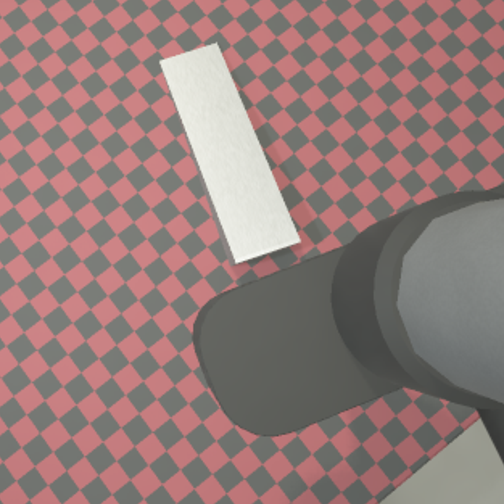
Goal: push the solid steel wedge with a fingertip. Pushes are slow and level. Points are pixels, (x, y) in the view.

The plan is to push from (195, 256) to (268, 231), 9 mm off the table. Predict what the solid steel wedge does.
It slides, and turns counterclockwise by about 25° (seen from above).
